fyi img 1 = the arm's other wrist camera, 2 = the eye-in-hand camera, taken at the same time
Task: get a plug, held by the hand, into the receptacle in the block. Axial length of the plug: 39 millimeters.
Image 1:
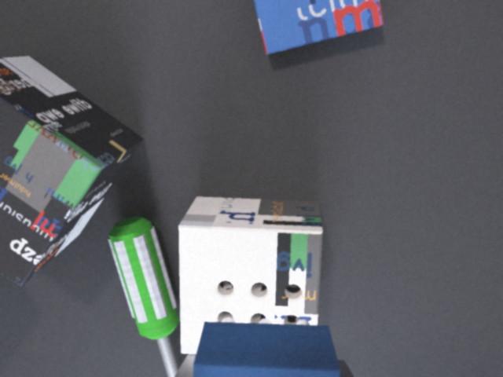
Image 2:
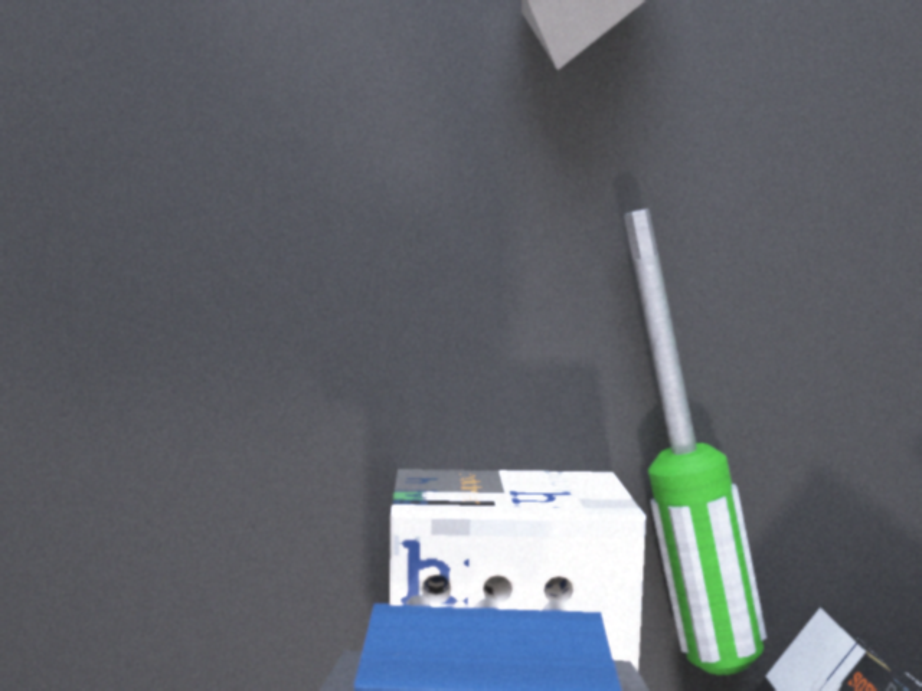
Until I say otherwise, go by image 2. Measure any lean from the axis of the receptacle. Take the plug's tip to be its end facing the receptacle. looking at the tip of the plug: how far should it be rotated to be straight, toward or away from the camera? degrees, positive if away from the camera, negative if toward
+4°

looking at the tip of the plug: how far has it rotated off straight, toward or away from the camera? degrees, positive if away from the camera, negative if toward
-4°

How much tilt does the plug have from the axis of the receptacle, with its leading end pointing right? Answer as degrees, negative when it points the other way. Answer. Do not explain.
4

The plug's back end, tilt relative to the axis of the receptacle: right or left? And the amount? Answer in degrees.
Left, 4 deg

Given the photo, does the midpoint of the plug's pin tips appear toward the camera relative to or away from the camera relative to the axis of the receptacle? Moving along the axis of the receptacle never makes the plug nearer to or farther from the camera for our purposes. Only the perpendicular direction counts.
Toward

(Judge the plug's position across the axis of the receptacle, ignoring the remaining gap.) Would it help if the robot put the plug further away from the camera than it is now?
Yes

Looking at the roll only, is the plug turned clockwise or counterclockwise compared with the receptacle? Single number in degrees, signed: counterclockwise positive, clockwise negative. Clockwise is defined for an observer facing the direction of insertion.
0

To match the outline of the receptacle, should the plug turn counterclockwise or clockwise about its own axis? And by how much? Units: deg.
0 deg

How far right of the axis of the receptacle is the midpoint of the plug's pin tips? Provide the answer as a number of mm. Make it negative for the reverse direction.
-3
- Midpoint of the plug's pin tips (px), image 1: (265, 342)
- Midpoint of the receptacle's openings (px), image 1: (258, 306)
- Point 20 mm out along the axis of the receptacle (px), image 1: (254, 335)
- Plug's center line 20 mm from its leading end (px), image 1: (265, 374)
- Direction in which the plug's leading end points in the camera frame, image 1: [0.02, -0.20, 0.98]
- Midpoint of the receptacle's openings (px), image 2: (497, 620)
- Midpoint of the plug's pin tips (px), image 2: (485, 641)
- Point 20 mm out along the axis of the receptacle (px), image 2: (504, 663)
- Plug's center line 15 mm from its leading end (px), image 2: (485, 685)
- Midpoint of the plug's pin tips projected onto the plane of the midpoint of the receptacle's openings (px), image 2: (480, 603)
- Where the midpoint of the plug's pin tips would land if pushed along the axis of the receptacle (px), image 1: (267, 315)

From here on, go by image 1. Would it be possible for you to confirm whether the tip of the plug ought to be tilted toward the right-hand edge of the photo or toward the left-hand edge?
It ought to be tilted toward the right-hand edge.

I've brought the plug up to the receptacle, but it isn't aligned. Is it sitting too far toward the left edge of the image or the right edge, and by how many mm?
The right edge, 4 mm

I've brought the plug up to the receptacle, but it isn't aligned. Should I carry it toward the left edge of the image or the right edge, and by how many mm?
The left edge, 4 mm
